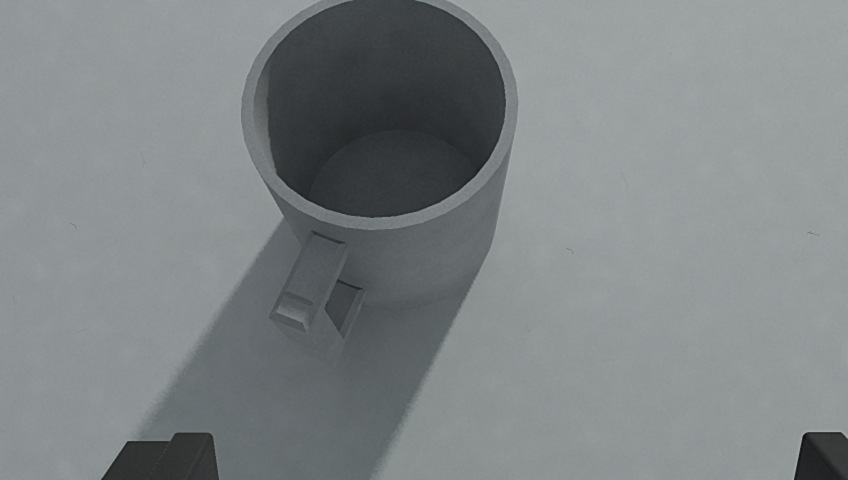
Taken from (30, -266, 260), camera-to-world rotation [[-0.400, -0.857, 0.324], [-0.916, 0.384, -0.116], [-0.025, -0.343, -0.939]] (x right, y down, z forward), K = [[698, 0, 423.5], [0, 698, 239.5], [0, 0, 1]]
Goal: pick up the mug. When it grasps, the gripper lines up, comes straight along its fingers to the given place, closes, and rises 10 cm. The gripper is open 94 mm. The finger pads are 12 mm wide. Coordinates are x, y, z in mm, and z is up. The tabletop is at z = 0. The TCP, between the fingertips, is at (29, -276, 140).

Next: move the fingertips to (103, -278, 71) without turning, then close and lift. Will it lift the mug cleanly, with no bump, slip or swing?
Yes

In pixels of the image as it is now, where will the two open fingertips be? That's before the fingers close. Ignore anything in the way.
(219, 233) and (541, 230)

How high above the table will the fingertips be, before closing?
71 mm

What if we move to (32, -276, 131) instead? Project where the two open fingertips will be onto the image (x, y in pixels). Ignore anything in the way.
(229, 458) and (761, 458)

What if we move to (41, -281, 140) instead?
(222, 392) and (775, 391)

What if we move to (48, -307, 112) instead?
(366, 332) and (805, 330)

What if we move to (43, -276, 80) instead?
(274, 427) and (649, 426)

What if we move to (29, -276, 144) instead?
(209, 469) and (808, 469)
